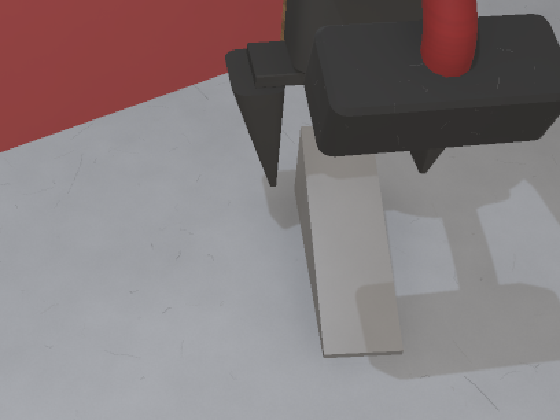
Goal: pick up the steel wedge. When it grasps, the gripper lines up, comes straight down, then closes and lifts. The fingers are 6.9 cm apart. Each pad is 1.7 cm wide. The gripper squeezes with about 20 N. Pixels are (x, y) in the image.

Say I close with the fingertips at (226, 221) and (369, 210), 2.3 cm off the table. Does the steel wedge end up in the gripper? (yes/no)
no
